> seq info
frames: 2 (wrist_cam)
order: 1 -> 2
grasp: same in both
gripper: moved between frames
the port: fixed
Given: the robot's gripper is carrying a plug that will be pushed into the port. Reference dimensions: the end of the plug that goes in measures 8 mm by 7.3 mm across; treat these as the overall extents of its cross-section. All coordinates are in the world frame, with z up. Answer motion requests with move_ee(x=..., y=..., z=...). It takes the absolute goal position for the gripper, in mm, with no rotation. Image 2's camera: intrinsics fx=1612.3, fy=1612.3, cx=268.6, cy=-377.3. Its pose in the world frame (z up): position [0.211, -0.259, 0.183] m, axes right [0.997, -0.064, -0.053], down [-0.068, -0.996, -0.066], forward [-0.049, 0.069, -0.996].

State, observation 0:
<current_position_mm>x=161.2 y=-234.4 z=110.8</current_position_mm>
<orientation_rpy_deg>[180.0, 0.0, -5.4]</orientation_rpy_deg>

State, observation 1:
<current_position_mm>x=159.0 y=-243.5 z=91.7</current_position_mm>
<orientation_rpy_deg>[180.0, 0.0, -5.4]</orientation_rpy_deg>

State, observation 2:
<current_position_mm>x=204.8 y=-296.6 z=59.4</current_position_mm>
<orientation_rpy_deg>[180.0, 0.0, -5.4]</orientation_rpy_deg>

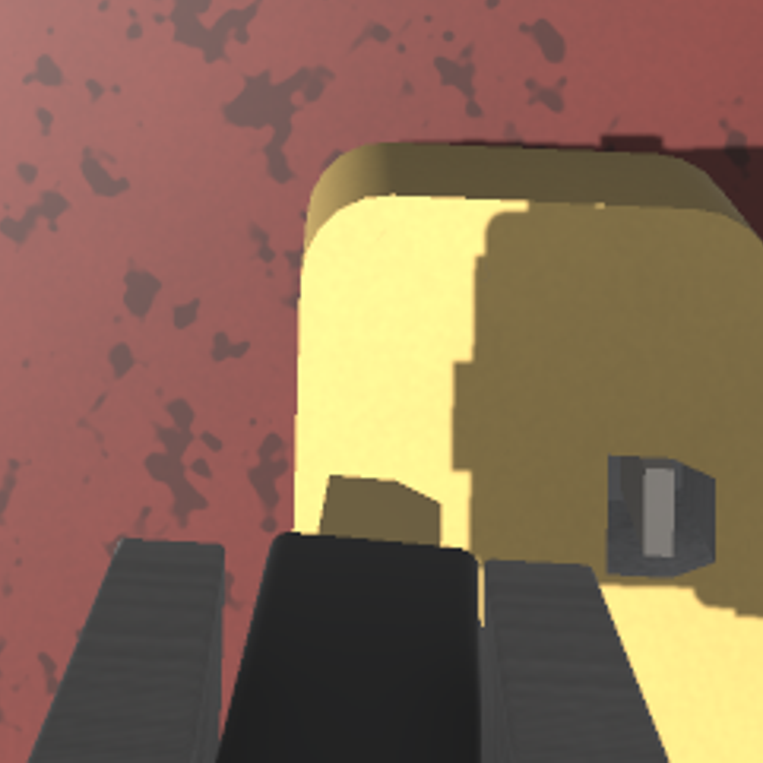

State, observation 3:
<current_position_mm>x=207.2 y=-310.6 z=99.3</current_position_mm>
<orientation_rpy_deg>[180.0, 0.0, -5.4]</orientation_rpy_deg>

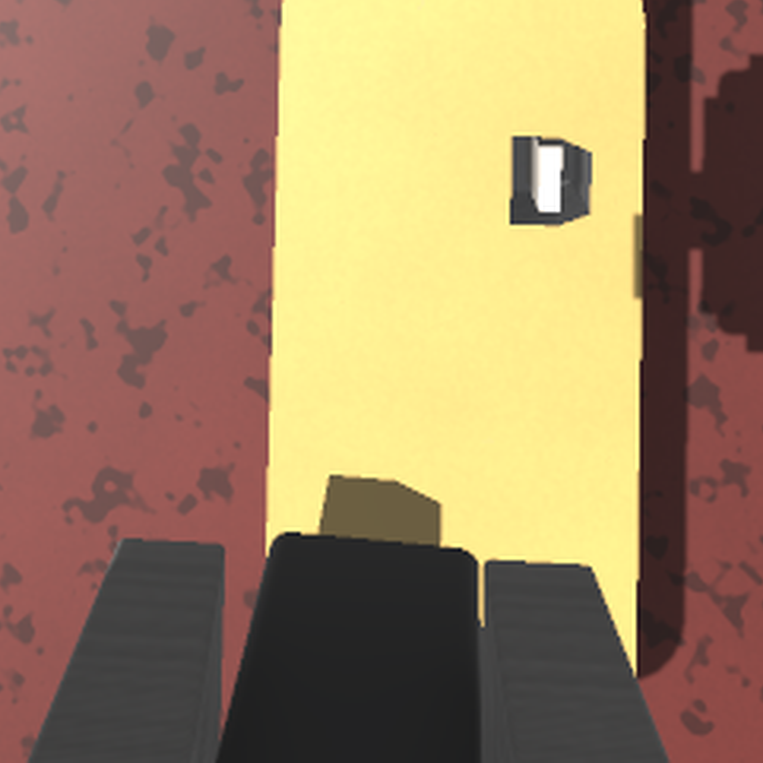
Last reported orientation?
[180.0, 0.0, -5.4]
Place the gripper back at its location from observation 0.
move_ee(x=161.2, y=-234.4, z=110.8)
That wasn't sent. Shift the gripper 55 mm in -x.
move_ee(x=152.2, y=-310.6, z=99.3)
